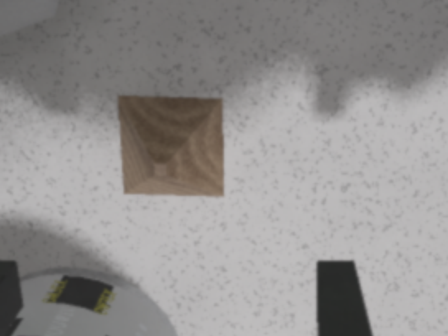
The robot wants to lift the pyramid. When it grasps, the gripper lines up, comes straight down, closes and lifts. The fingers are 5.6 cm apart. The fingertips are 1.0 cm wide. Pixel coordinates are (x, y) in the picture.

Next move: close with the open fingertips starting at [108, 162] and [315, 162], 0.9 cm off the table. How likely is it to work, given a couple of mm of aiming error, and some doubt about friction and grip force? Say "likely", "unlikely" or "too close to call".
too close to call
